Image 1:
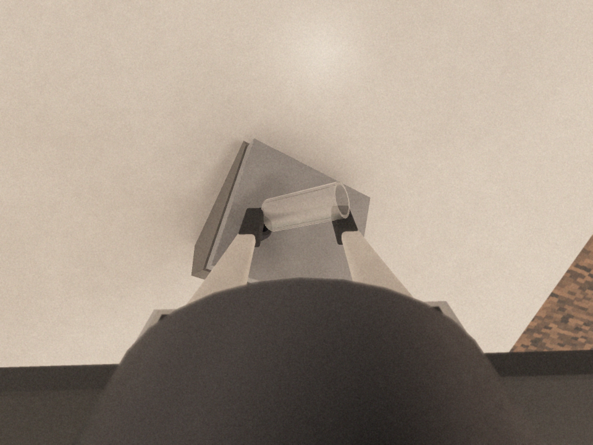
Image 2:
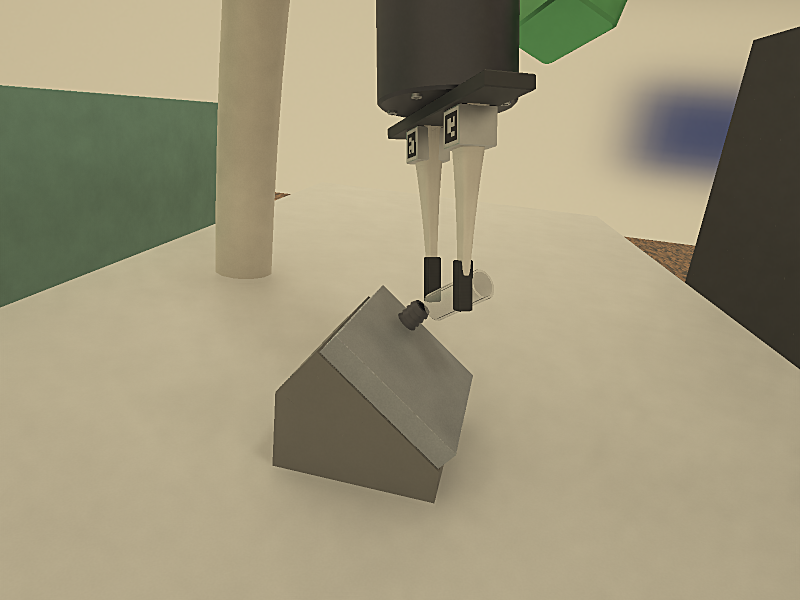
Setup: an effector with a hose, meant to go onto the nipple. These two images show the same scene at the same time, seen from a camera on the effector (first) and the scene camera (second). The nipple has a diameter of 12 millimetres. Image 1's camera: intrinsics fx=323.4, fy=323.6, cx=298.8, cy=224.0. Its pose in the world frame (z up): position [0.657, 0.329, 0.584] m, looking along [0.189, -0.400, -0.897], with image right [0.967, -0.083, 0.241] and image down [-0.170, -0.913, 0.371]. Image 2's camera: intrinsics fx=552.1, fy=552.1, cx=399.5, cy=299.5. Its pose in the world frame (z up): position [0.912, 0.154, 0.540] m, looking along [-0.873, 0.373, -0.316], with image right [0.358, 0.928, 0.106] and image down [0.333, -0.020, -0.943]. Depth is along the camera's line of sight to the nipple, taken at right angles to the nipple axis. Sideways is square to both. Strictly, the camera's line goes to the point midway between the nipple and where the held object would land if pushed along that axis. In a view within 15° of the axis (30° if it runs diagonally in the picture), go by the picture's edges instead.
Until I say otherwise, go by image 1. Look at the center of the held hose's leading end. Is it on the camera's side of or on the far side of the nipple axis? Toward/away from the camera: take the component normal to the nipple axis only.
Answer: Far side
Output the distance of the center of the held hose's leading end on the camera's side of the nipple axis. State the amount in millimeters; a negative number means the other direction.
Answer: -4
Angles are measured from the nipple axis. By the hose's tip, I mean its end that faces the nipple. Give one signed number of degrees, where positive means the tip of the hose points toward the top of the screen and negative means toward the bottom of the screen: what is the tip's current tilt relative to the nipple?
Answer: 16
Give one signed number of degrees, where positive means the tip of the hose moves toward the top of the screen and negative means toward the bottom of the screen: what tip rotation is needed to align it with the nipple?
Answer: -16
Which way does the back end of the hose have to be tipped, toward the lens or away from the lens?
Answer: Toward the lens
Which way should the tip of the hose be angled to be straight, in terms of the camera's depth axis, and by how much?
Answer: Away from the camera, 26°
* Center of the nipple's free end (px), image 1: x=262, y=225
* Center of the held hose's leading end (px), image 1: x=271, y=215
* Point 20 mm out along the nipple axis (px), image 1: x=281, y=214
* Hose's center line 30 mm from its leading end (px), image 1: x=331, y=202
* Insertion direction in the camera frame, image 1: [-0.47, 0.23, 0.85]
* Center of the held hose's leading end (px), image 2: x=435, y=306
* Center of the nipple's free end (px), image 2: x=422, y=306
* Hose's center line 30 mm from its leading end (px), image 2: x=475, y=287
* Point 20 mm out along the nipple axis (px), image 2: x=450, y=281
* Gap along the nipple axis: 5 mm
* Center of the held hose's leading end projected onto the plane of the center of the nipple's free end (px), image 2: x=428, y=313
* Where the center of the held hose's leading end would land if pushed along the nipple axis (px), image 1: x=266, y=217
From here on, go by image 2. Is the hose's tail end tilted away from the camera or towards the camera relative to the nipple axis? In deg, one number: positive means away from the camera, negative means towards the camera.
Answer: -28
